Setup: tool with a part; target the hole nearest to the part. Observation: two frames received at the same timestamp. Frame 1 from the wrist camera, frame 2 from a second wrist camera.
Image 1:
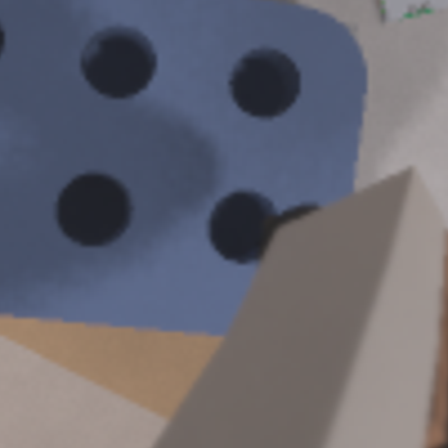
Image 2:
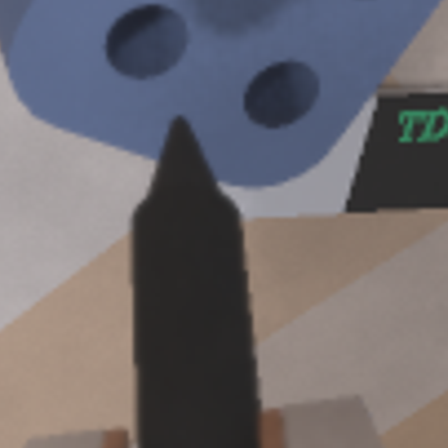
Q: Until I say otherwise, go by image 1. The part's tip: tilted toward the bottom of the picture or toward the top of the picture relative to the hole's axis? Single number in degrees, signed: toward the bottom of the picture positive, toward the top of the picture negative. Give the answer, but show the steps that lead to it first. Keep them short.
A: Tip at [268, 223]
10 mm back along its center line: [288, 238]
If it were straight, that would be at [279, 224]
The difference has a component of 13.8 px toward the bottom of the picture
At about 7.39 px/mm, that's 13.8 / 7.39 = 1.9 mm
Its back end leans asin(1.9 / 10) = 11° that way, so its tip points toward the top of the picture
=> -11

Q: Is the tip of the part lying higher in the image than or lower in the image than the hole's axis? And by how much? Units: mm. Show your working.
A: Tip at [268, 223], hole at [244, 226]
Gap along the axis ≈ 15.3 mm
Pushed straight in, it lands at [254, 221]
Its miss has a component of 5.5 px toward the top of the picture
Scale that way ≈ 6.57 px/mm
Offset = 5.5 / 6.57 = 0.8 mm
=> 0.8 mm higher
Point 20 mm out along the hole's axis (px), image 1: [262, 230]
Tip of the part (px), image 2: [179, 122]
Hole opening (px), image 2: [147, 42]
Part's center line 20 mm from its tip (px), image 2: [187, 236]
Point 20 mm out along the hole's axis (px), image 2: [188, 134]
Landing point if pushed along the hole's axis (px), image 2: [148, 53]
